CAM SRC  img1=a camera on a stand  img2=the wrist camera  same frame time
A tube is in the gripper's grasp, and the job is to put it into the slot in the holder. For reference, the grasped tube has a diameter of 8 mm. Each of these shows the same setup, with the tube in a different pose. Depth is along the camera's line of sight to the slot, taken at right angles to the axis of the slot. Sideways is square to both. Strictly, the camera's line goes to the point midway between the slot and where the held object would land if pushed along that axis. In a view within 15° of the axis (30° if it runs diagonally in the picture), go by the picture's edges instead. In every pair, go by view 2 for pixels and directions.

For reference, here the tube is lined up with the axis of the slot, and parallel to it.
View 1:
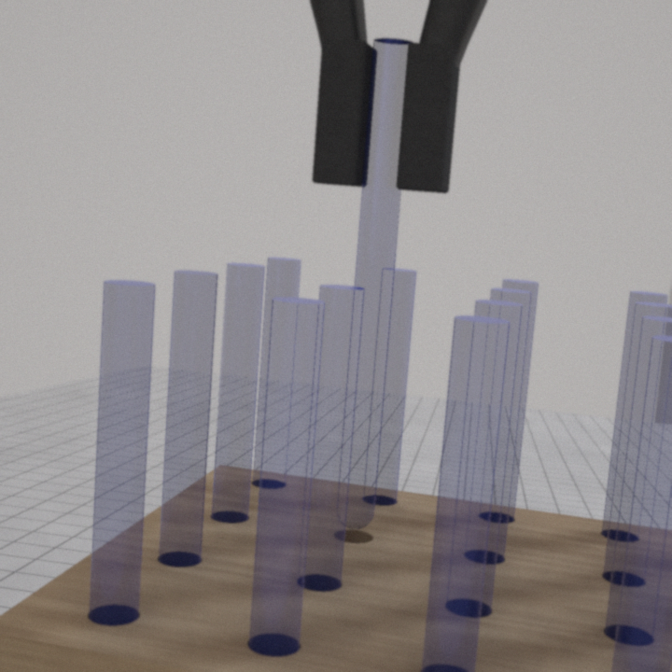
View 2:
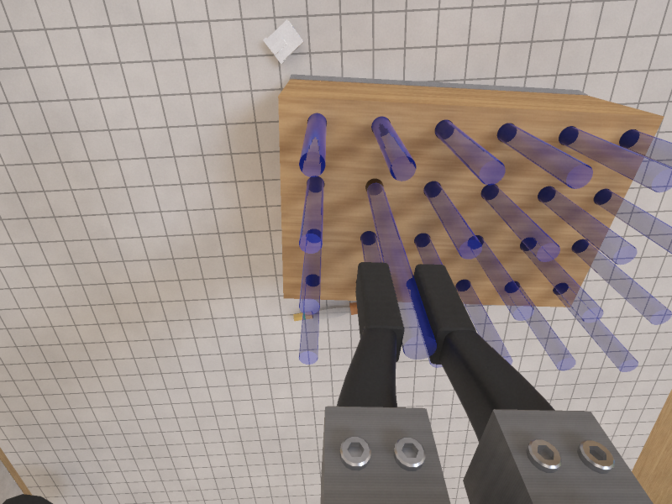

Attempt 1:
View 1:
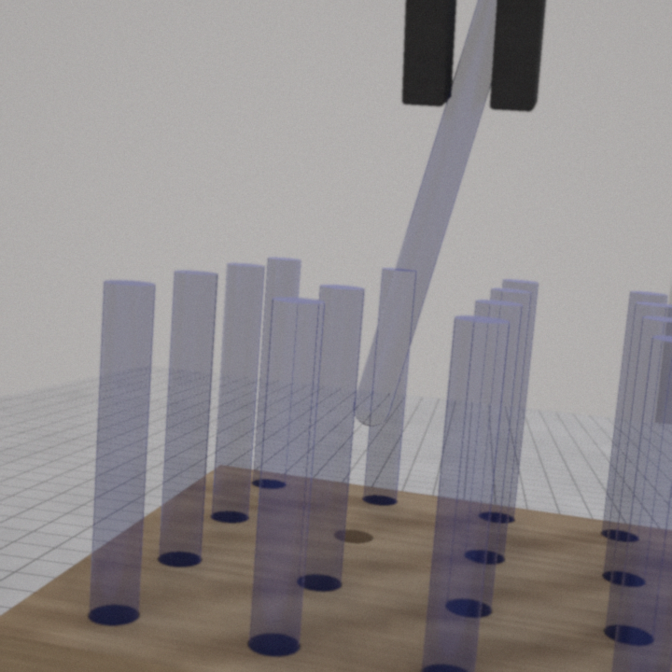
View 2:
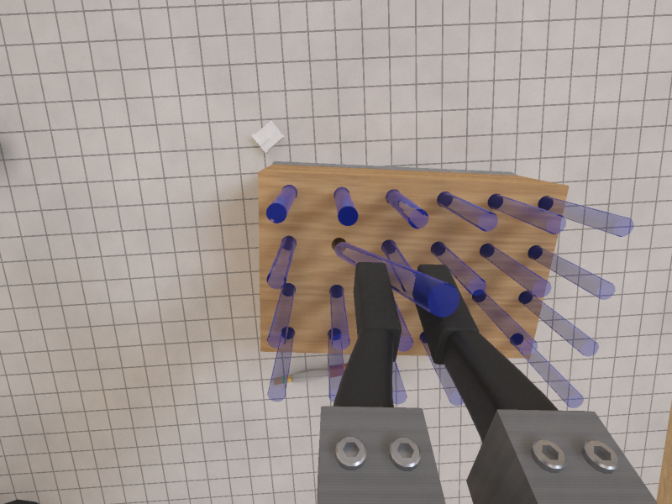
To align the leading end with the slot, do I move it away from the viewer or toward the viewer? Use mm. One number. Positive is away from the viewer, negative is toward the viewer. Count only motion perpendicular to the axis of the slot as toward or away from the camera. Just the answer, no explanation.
5
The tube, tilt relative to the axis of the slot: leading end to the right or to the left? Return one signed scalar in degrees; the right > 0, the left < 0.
-12
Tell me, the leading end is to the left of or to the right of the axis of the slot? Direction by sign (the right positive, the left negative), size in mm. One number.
1
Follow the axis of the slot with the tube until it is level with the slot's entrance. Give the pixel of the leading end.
(339,236)
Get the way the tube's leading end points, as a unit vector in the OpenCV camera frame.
[-0.22, -0.12, 0.97]
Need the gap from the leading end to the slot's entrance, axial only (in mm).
23 mm

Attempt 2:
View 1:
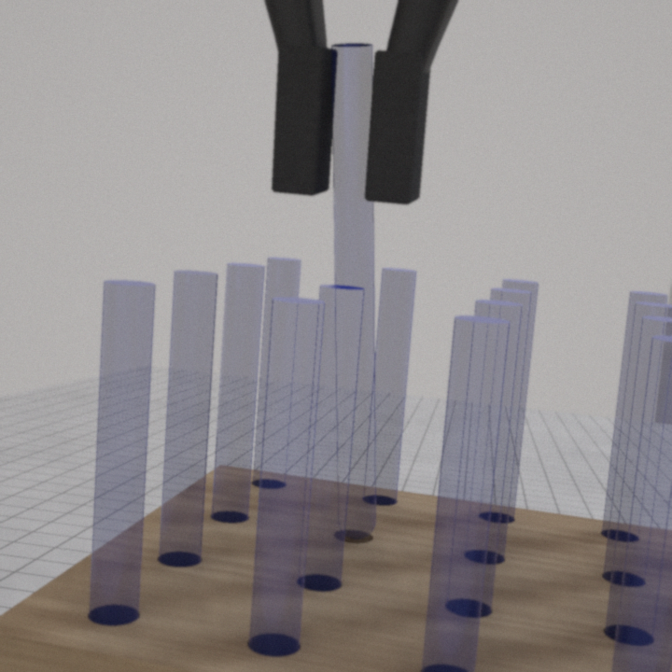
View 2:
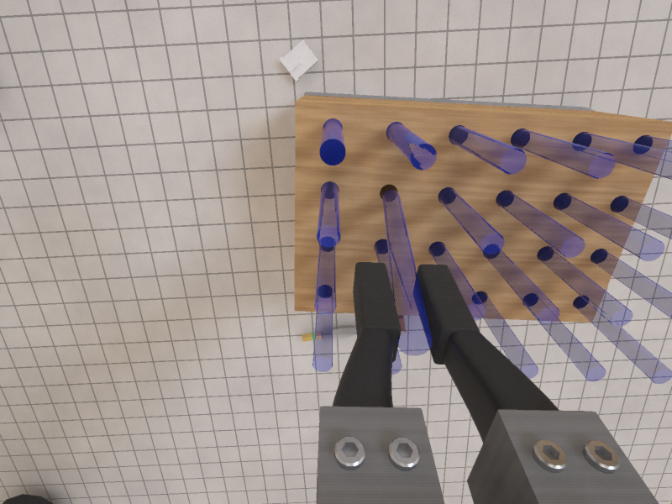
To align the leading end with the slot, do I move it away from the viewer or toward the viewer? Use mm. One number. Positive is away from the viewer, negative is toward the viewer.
-2
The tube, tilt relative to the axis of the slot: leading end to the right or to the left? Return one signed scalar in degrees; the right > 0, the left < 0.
6
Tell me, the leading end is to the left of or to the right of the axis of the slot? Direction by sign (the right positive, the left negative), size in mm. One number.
0
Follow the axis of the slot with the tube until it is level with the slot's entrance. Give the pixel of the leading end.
(390,195)
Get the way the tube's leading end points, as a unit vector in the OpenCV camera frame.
[0.08, -0.47, 0.88]
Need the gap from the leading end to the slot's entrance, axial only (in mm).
0 mm

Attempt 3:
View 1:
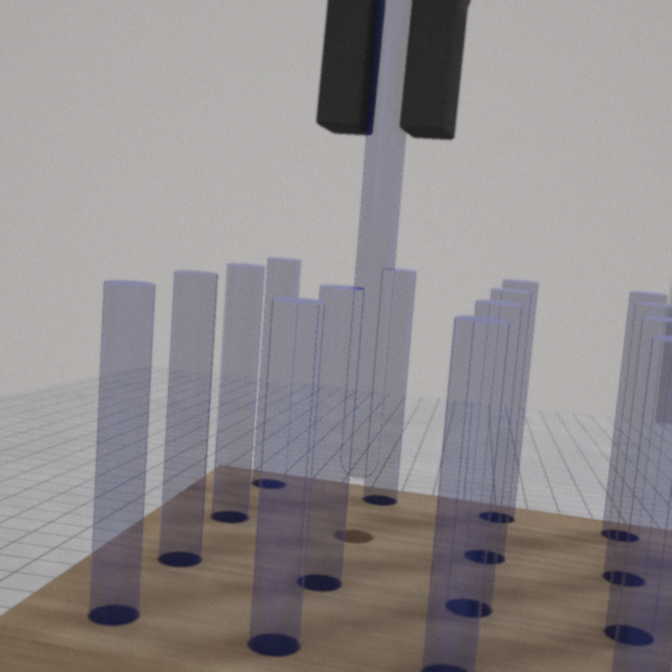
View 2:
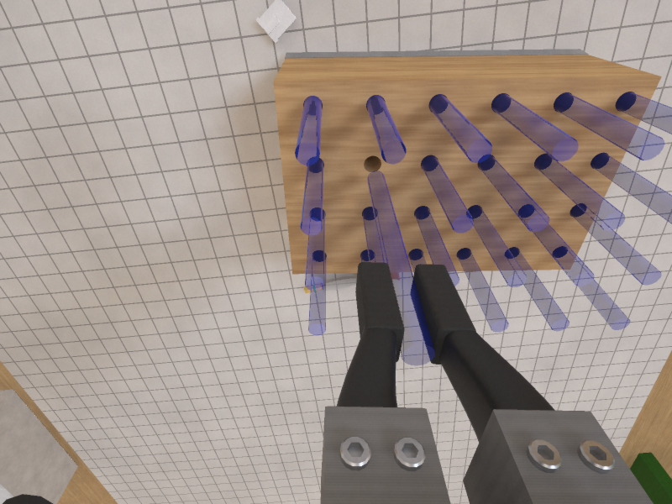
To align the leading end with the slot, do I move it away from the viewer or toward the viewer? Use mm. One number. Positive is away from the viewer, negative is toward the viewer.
0
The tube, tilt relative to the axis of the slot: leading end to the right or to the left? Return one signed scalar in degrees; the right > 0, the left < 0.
0
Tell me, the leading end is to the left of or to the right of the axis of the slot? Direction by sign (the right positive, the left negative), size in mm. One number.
0
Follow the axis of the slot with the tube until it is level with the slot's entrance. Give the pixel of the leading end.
(372,164)
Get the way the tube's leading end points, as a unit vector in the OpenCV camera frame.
[-0.02, -0.59, 0.81]
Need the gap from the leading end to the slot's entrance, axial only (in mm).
13 mm
